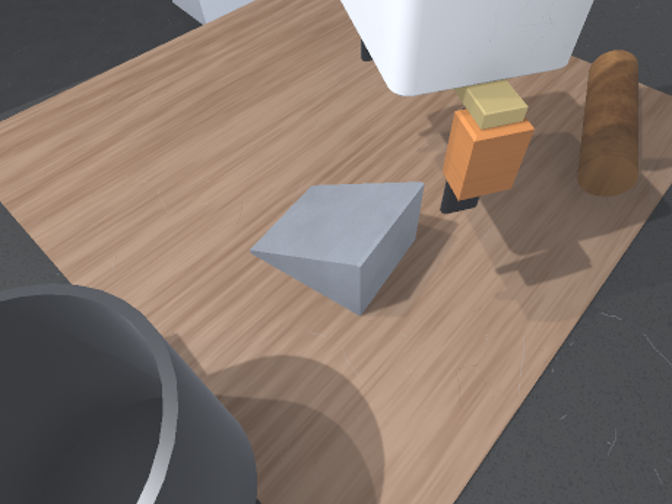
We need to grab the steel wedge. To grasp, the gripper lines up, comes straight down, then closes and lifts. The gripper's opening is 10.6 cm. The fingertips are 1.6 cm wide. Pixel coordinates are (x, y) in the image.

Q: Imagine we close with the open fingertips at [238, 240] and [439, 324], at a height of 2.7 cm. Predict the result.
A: It slips out of the fingers as they lift.
